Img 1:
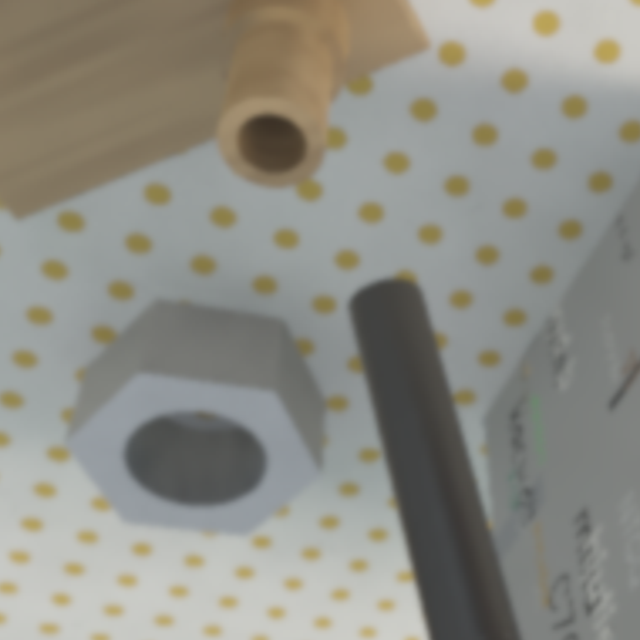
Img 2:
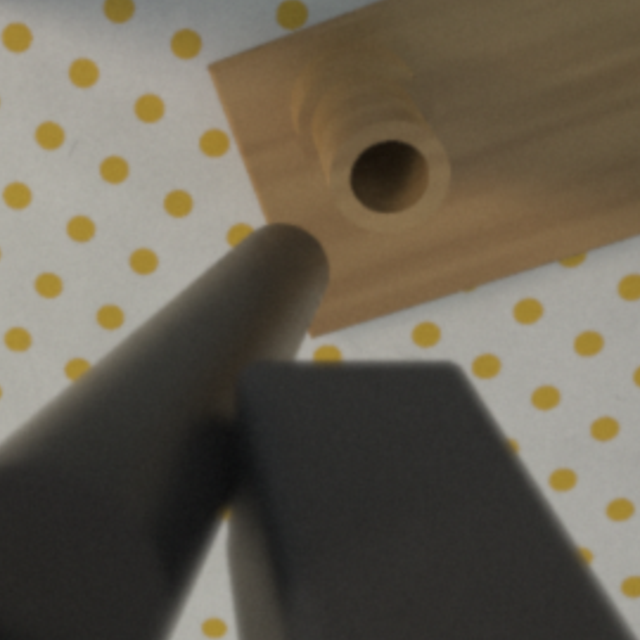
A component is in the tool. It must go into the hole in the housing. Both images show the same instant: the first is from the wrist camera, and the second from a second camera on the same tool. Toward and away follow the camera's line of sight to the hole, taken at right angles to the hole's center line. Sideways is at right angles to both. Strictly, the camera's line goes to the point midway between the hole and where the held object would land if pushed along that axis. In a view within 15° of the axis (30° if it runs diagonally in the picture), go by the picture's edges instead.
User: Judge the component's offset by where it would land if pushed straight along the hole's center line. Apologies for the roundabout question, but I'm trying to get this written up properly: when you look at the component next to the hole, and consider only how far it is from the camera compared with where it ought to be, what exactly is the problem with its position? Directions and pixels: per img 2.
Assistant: It's too close to the camera

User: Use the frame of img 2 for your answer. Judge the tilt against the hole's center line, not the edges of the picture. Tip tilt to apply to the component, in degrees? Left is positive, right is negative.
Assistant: +5°

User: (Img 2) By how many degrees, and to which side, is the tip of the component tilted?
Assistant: 5° to the right

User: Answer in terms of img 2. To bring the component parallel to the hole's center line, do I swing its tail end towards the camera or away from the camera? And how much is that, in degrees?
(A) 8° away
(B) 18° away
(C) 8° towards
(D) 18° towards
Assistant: B

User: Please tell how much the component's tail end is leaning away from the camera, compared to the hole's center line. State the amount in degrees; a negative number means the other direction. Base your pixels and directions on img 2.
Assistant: -18

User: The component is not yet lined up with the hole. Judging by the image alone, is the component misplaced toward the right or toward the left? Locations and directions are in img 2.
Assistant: Toward the left

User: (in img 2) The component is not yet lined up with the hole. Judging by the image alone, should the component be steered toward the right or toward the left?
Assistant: Toward the right

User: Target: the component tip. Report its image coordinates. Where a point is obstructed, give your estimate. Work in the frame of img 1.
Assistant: (386,302)

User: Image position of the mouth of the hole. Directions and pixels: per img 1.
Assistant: (271,143)

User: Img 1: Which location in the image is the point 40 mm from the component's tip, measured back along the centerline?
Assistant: (470,620)

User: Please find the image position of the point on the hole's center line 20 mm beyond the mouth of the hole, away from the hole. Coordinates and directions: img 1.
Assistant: (259,232)

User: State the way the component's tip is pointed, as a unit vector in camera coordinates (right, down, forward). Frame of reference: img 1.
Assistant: [-0.30, -0.81, 0.51]

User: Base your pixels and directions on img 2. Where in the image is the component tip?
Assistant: (280,271)

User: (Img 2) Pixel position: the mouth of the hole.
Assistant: (389,177)

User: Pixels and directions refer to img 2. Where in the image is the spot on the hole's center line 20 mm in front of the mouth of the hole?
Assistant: (420,242)

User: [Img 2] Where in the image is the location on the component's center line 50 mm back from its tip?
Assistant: (165,423)

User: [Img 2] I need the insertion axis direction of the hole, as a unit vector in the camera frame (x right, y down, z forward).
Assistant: [0.08, -0.34, 0.94]

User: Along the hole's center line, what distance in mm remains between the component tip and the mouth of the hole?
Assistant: 32.4 mm

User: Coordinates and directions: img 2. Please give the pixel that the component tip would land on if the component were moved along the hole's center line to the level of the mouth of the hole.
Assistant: (261,159)

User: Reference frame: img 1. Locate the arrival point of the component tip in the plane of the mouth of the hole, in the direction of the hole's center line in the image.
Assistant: (387,151)

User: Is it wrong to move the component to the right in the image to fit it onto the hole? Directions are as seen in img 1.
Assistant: Yes
